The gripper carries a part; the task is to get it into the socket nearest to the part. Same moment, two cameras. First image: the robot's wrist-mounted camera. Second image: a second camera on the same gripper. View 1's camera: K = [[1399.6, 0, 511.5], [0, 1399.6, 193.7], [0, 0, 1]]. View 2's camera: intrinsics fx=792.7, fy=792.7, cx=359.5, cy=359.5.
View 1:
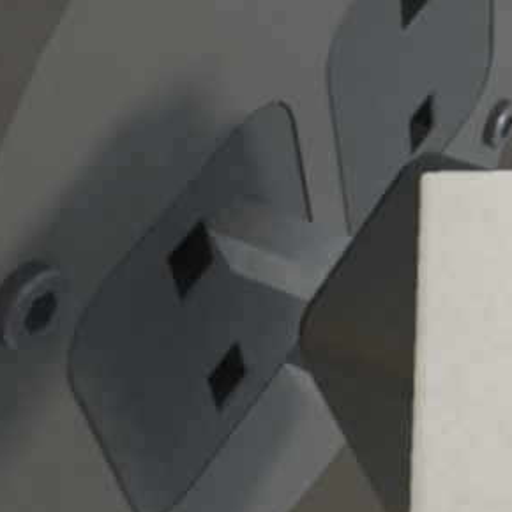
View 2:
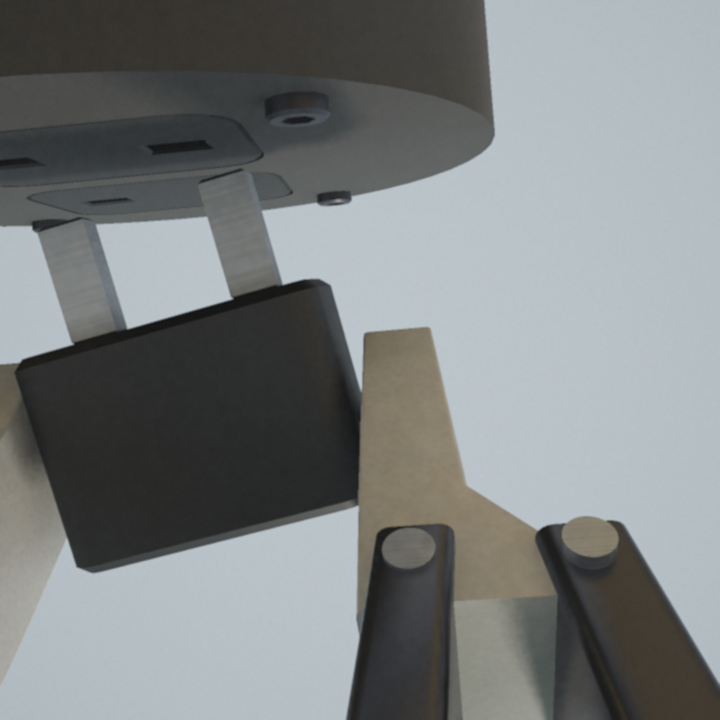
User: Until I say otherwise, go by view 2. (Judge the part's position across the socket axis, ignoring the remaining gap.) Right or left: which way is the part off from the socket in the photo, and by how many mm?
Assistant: Right, 5.9 mm
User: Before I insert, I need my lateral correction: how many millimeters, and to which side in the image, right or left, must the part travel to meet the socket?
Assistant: 5.9 mm, left
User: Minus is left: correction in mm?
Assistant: -5.9 mm
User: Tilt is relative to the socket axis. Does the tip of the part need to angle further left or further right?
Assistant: Further right
